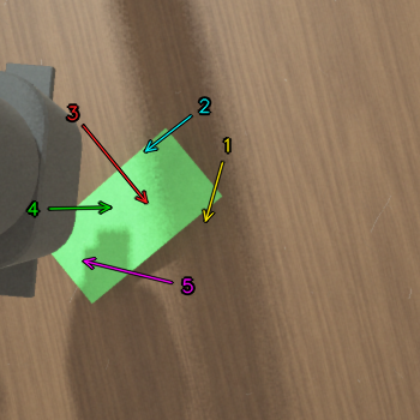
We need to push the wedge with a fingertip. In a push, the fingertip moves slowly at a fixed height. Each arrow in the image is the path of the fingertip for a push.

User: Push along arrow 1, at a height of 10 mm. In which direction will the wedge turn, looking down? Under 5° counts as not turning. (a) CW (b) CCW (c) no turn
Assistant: a

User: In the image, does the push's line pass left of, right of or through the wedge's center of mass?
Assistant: Right of it

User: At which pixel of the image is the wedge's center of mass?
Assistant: (146, 204)

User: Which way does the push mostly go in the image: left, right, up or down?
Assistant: down
